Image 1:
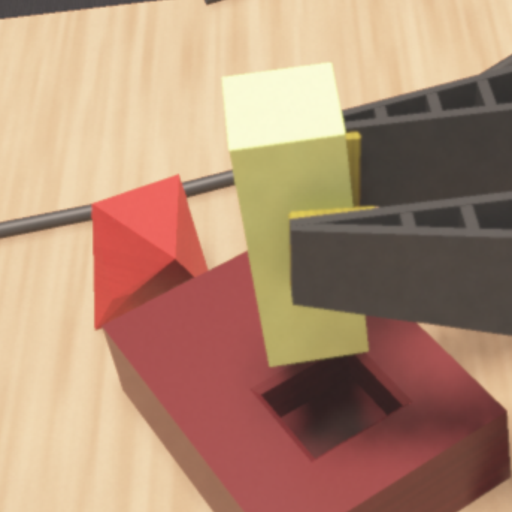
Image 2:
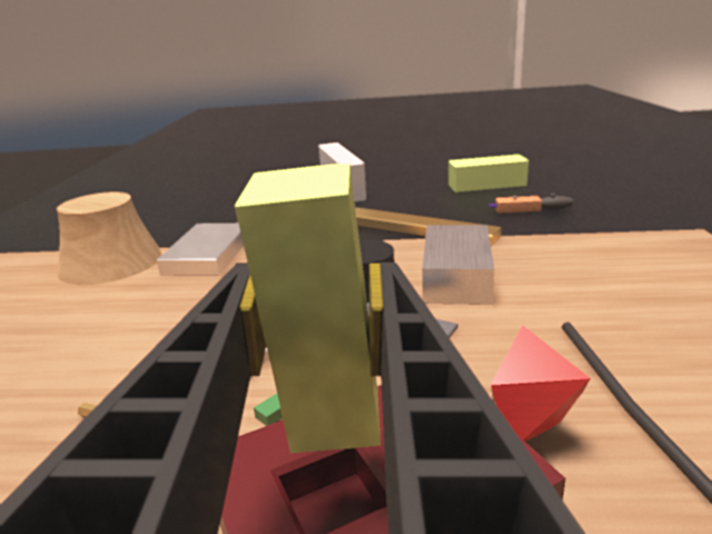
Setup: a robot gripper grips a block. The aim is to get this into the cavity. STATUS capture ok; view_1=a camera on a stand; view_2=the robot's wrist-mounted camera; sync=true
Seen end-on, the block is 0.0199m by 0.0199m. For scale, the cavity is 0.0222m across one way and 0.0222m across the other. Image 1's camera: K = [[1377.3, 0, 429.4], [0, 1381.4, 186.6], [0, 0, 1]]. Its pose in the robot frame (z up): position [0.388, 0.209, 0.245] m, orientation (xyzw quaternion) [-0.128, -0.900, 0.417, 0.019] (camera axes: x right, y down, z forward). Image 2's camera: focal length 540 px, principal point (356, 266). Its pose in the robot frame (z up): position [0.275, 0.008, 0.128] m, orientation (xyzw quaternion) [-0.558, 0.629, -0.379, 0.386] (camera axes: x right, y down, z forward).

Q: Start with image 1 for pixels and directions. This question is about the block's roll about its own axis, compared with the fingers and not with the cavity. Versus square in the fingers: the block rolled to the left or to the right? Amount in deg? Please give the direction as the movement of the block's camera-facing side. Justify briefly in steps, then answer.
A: Across its tip, its midline runs from (265, 329) to (362, 314)
Square in the fingers, that would run from (265, 329) to (362, 314)
So it's rolled about 0°
Final answer: 0°

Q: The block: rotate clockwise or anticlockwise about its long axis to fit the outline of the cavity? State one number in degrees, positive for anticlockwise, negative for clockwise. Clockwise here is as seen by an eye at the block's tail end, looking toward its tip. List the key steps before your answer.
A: Across its tip, its midline runs from (265, 329) to (362, 314)
Matched to the cavity, that would run from (272, 345) to (354, 299)
So it's rolled about 26° clockwise
Final answer: +26

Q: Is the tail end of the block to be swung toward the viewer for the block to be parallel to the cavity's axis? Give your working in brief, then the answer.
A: If it were straight, the block would be seen about 44° from end-on
It's seen about 41° from end-on
Its tail end leans 44 - 41 = 3° toward the viewer, so its tip points away from the viewer
Final answer: no

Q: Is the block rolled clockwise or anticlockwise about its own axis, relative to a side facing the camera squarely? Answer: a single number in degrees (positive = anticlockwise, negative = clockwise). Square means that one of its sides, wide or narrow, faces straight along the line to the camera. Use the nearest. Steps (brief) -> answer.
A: Across its tip, its midline runs from (265, 329) to (362, 314)
Square to the camera, that would run from (265, 329) to (362, 314)
So it's rolled about 0°
Final answer: 0

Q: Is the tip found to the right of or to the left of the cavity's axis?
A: left

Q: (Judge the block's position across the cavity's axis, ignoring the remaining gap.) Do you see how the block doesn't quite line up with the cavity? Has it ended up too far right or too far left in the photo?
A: It's ended up too far left.

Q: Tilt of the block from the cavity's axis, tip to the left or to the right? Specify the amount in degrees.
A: left, 1°

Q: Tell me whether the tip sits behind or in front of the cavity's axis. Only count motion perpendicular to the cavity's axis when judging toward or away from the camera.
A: behind

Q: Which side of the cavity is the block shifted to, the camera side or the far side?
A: The far side, 2.5 mm.
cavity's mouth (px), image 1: (330, 395)
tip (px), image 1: (313, 322)
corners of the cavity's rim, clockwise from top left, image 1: (259, 389), (345, 341), (402, 401), (314, 454)
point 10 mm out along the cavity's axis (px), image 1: (324, 363)
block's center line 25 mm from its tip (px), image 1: (301, 236)
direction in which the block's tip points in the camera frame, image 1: [0.04, 0.72, 0.69]
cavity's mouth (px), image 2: (333, 484)
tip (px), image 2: (337, 418)
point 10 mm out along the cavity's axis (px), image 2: (329, 453)
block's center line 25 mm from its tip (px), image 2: (321, 329)
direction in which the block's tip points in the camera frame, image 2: [0.12, 0.89, 0.43]
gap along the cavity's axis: 20.1 mm
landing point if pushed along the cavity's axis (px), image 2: (343, 481)
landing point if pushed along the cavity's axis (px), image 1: (325, 387)
